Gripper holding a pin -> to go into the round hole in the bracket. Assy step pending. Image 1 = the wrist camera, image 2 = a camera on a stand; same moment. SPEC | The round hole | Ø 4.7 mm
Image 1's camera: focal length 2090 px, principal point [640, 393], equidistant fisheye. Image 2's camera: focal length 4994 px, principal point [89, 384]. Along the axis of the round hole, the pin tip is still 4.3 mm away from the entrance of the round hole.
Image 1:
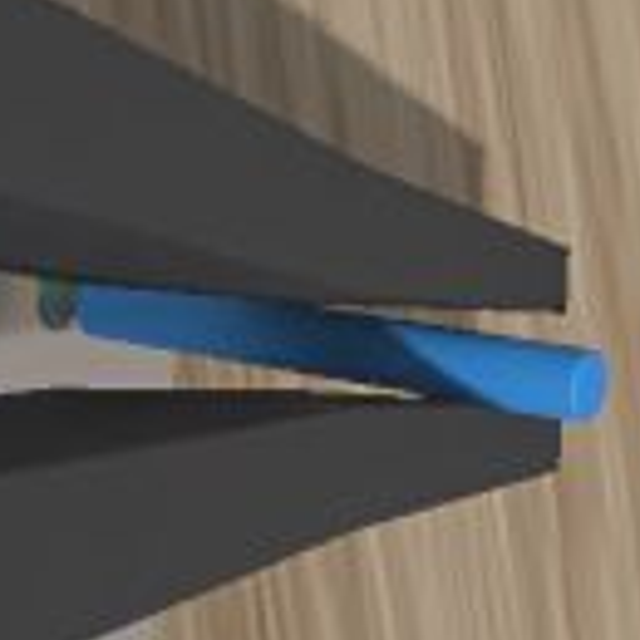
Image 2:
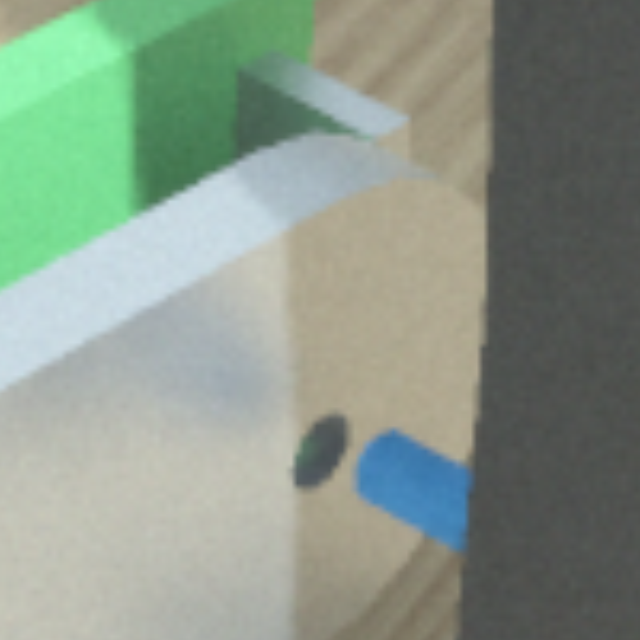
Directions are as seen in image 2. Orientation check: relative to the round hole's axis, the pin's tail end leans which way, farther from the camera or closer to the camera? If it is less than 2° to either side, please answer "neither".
Closer

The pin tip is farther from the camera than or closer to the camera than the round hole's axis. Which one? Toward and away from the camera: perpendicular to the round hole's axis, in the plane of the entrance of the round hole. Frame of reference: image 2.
Closer

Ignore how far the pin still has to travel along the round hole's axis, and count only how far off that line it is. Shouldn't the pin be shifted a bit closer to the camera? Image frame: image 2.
No
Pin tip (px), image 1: [94, 304]
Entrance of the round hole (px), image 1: [58, 296]
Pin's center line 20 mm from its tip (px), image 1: [351, 347]
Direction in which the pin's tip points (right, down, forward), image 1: [-0.89, -0.15, 0.44]
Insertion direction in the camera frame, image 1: [-0.92, -0.09, 0.37]
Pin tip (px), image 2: [378, 464]
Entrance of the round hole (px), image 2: [321, 451]
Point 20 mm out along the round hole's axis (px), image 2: [608, 616]
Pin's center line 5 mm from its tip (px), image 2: [446, 501]
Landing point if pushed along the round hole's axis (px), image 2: [318, 430]
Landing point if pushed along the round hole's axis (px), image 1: [42, 300]
